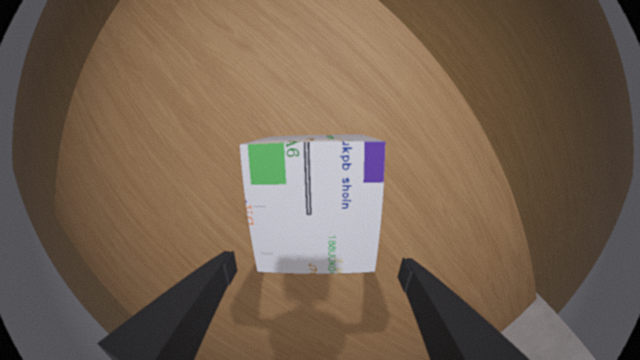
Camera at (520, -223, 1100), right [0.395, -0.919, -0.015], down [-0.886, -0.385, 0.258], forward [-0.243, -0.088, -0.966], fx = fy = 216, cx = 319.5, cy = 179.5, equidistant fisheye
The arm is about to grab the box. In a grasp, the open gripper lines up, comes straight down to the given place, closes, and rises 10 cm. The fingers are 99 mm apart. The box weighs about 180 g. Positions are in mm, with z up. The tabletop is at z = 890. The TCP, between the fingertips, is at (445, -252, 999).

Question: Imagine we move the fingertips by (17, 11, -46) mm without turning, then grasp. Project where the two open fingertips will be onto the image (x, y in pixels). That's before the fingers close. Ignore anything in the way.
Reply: (249, 203) and (380, 208)

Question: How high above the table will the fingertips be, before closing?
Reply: 63 mm

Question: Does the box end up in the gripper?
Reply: Yes

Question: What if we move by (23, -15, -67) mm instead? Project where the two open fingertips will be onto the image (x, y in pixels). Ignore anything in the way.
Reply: (287, 200) and (402, 204)

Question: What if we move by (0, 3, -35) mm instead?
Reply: (248, 232) and (382, 238)

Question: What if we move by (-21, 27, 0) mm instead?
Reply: (195, 265) and (345, 281)

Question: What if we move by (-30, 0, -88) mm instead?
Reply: (259, 231) and (357, 236)
